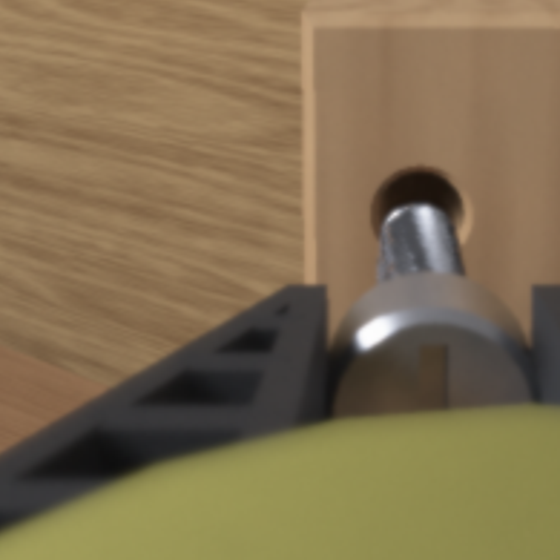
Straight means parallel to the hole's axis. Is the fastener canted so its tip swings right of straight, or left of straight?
Left
